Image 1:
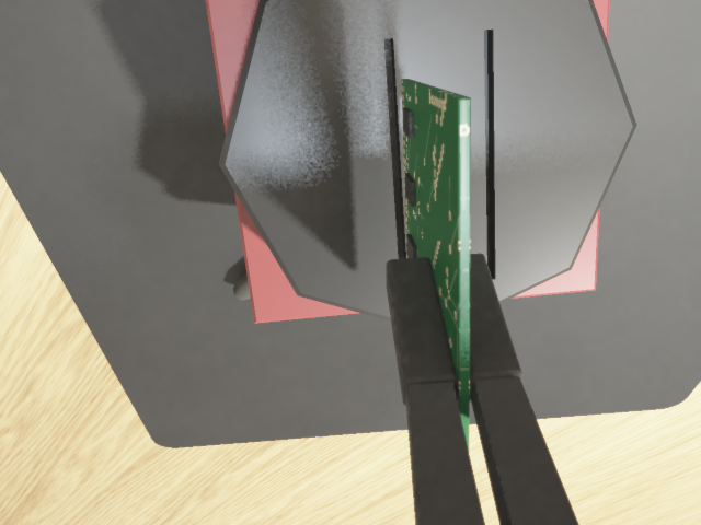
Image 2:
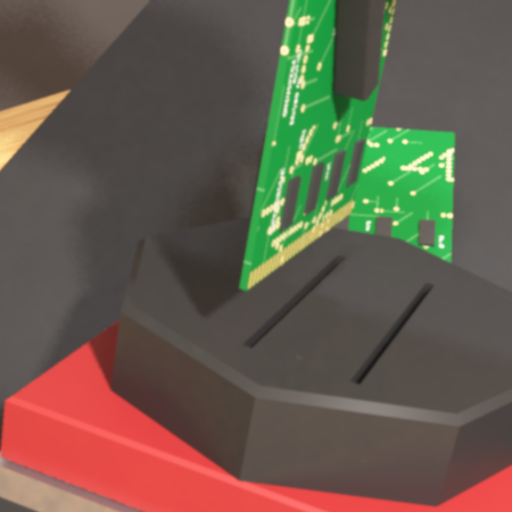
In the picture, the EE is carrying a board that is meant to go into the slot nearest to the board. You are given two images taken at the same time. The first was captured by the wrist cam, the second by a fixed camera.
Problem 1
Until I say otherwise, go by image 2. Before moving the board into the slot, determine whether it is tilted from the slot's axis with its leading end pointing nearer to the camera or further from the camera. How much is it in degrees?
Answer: 1° nearer
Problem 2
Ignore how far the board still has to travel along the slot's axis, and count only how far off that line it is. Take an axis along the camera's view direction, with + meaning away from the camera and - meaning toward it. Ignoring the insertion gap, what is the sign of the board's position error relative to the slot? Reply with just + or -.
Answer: -
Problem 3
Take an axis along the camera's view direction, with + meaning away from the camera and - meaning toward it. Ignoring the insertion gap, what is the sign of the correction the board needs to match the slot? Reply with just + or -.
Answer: +
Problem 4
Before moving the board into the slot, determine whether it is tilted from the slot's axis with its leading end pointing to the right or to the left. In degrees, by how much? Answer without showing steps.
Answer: 0°
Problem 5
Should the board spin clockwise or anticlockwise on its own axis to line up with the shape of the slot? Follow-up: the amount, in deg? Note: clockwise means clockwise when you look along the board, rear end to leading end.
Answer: 2° anticlockwise
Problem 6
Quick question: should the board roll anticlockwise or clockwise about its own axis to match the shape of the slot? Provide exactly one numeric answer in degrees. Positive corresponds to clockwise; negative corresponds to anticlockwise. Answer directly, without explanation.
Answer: -2
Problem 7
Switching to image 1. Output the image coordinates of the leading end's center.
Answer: (408, 218)
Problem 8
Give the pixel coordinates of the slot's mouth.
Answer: (396, 171)
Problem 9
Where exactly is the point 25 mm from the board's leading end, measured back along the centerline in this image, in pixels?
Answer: (424, 249)
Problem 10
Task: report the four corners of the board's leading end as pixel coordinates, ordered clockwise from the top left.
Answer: (401, 84), (408, 84), (415, 335), (409, 336)
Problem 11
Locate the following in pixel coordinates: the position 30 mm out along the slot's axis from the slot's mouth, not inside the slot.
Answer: (412, 198)
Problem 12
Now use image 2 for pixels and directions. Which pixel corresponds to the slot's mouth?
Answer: (299, 296)
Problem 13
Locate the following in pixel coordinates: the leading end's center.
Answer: (301, 247)
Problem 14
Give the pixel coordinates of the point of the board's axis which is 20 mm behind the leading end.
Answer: (318, 162)
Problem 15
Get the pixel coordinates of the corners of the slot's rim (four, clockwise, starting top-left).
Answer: (242, 343), (337, 255), (345, 258), (252, 347)
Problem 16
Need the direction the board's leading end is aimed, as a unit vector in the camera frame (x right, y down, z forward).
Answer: [-0.19, 0.89, 0.41]
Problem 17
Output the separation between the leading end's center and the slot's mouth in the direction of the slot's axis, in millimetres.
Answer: 15.7
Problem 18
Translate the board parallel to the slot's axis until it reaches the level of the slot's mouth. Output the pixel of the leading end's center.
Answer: (289, 309)
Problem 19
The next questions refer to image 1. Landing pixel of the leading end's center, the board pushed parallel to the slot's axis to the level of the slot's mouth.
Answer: (400, 203)
